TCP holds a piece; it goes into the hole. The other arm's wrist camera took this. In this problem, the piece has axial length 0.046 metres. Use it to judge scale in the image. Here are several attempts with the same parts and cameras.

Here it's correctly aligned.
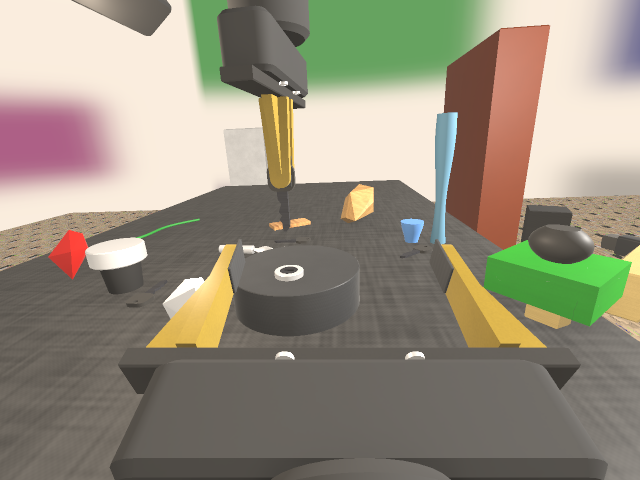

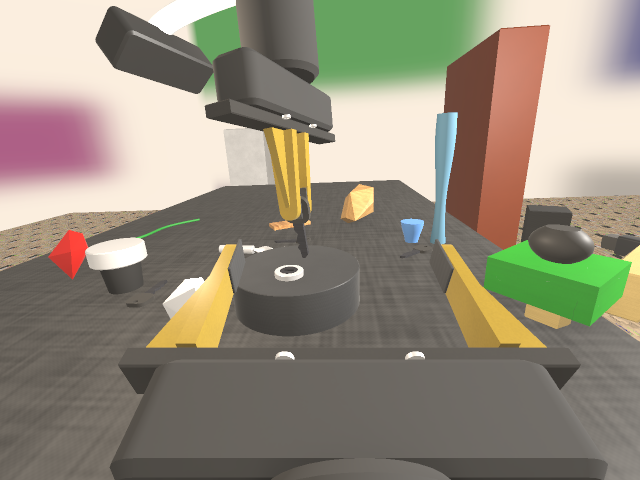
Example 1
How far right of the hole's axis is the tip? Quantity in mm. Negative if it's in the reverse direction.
+12
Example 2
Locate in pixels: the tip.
x=304, y=256
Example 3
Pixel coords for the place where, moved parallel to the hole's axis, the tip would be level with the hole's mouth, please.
x=305, y=270

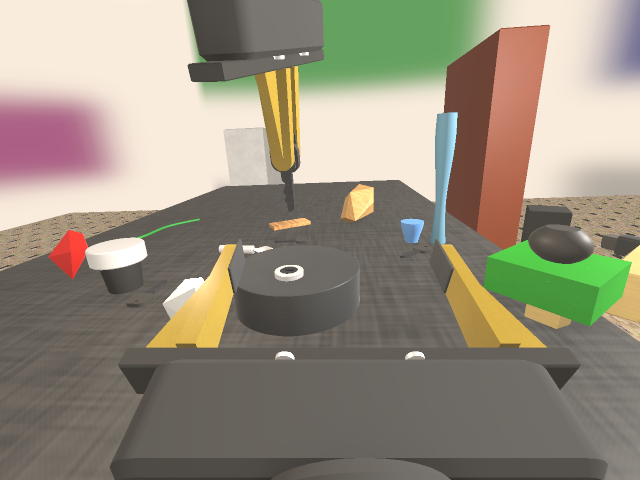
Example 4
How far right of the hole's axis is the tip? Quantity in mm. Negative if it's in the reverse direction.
+5
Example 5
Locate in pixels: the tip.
x=290, y=210
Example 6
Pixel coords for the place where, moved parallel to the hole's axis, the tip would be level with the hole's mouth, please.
x=295, y=271

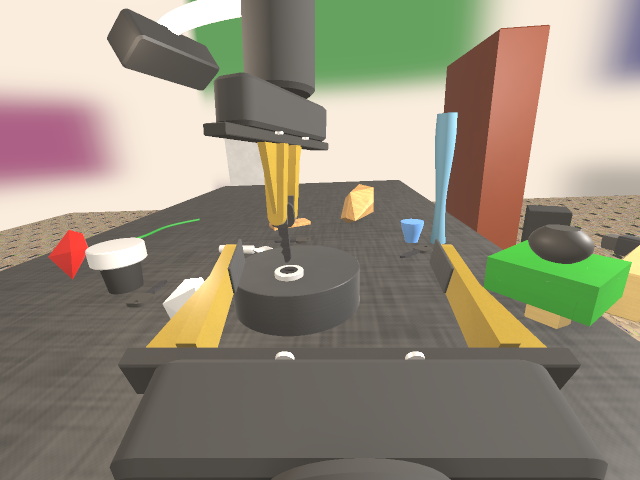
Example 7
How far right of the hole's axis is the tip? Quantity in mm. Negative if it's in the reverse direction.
-1
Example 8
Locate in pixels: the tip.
x=286, y=261
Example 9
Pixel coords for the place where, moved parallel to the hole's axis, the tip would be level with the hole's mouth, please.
x=287, y=265

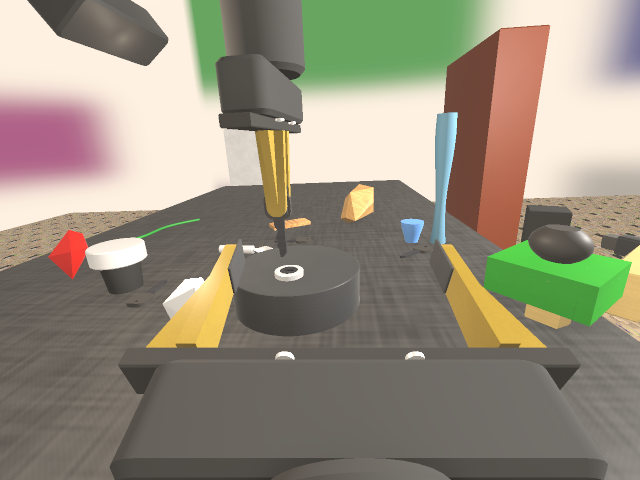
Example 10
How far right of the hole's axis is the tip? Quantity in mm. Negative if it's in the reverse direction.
-4
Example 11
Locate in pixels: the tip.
x=282, y=256
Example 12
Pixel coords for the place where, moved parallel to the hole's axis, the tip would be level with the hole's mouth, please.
x=283, y=270

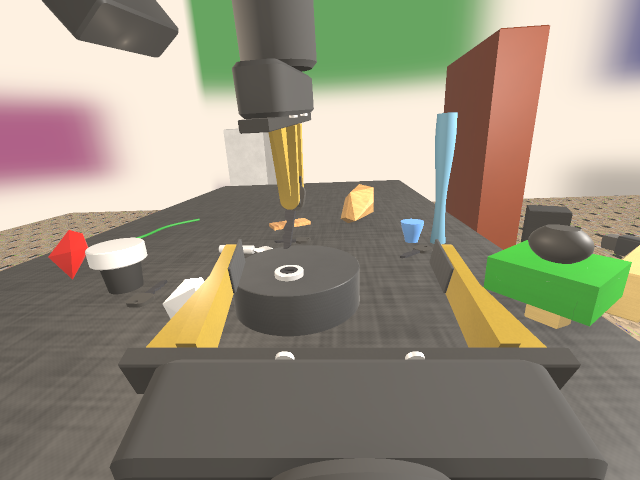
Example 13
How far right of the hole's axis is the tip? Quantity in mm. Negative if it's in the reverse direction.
-1
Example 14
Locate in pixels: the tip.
x=285, y=248
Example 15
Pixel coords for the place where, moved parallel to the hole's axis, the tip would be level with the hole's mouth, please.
x=287, y=270

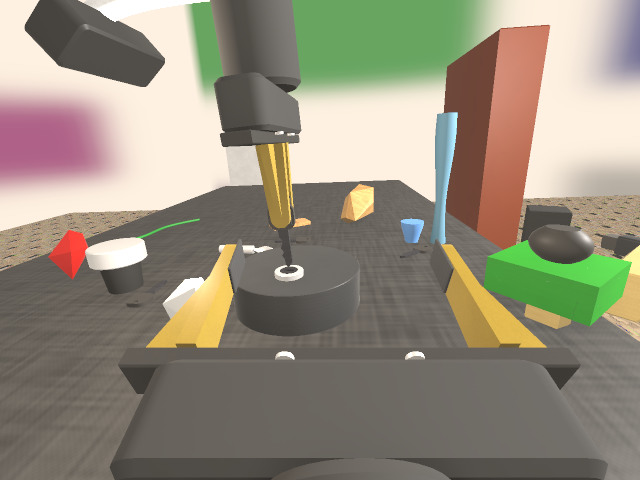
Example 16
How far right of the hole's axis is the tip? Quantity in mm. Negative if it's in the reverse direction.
0
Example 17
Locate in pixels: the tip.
x=288, y=265
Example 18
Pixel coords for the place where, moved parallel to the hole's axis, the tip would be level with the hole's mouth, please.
x=288, y=270

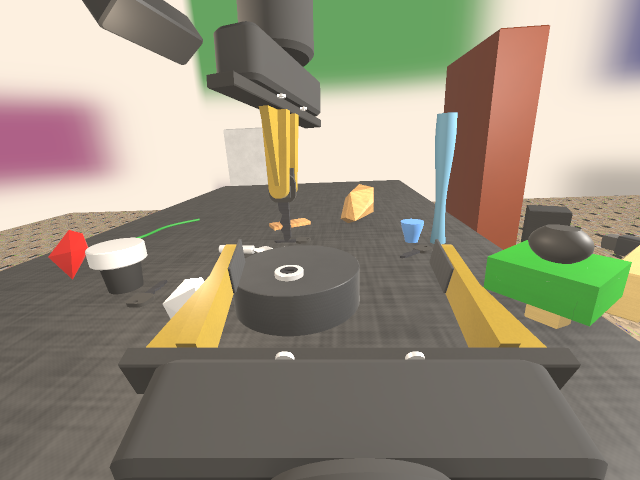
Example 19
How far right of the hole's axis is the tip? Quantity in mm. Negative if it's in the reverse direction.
0
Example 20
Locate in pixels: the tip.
x=286, y=241
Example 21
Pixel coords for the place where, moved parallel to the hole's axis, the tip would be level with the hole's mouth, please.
x=288, y=270
